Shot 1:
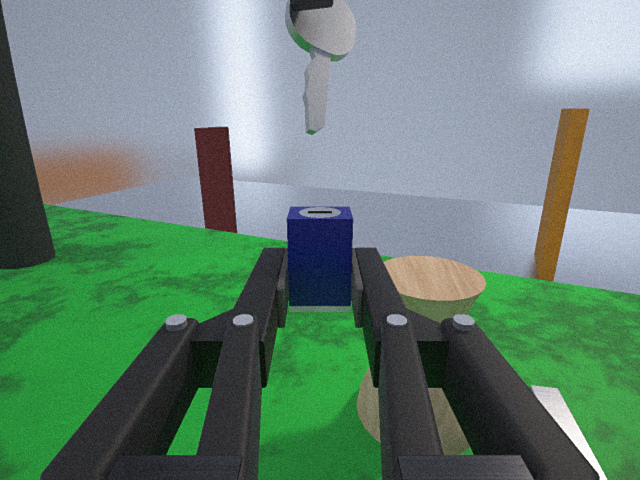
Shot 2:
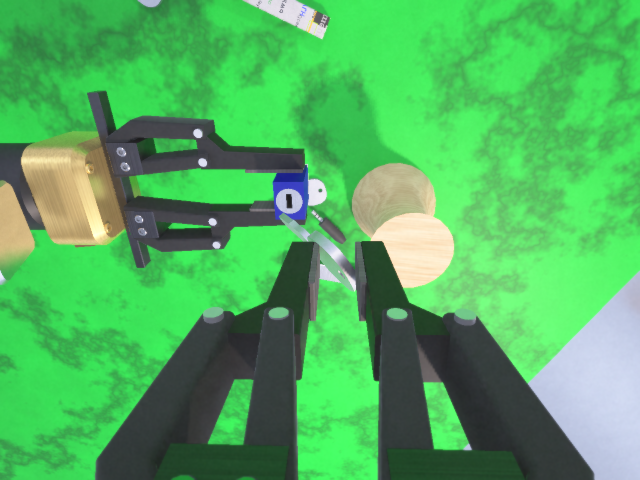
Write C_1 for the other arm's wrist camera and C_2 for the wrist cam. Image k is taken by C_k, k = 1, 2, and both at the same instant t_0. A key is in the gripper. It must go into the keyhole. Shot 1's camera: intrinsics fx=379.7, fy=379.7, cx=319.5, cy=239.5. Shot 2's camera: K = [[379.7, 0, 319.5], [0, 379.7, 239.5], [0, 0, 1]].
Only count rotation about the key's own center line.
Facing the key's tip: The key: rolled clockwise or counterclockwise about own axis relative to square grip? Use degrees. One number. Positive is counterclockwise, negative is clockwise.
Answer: -25

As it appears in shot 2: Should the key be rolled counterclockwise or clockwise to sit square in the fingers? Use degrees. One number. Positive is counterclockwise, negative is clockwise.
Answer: -25
